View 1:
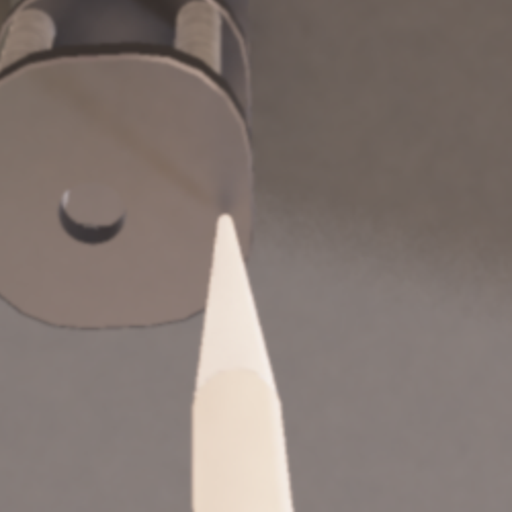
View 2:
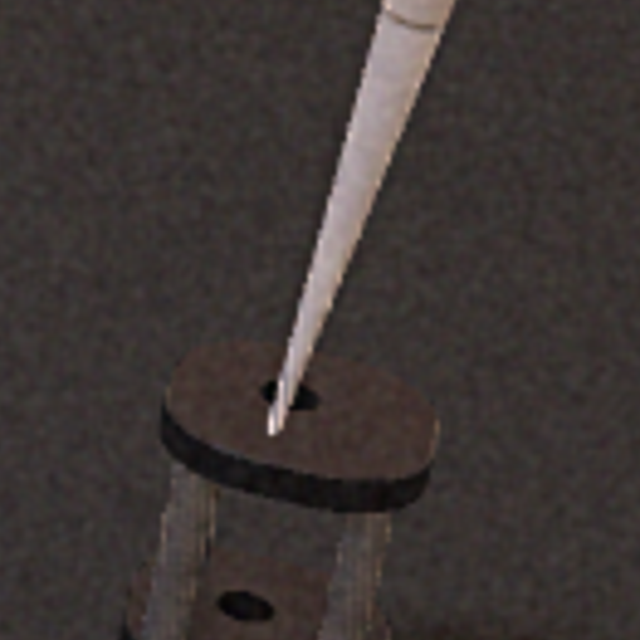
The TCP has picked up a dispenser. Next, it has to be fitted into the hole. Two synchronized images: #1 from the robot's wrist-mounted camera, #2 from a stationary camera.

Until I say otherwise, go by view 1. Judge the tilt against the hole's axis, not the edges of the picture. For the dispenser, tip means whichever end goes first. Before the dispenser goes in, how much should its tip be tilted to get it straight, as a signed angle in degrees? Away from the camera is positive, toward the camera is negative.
-6.3°

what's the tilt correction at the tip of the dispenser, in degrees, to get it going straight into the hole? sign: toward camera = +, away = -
+6.3°

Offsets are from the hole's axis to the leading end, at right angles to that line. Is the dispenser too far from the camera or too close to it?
Too close to the camera, by 1.2 mm.

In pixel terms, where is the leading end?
(225,221)

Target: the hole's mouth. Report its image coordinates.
(92,213)

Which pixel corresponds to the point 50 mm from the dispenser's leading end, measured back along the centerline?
(236,400)

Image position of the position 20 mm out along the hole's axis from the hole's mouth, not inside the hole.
(79,294)

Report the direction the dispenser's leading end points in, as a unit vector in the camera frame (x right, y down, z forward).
[0.00, -0.30, 0.95]

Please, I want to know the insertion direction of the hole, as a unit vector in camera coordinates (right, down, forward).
[0.02, -0.40, 0.92]

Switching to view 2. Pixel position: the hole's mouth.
(290,396)

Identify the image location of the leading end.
(272,432)

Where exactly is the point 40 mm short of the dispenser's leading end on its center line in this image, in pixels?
(380,113)

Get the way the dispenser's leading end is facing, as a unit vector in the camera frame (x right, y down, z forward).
[-0.22, 0.87, 0.44]

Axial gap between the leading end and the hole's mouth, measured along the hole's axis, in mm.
2.0 mm

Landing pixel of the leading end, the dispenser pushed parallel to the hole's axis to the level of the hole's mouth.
(268,448)

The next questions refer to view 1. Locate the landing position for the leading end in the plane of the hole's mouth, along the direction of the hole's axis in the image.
(225,213)
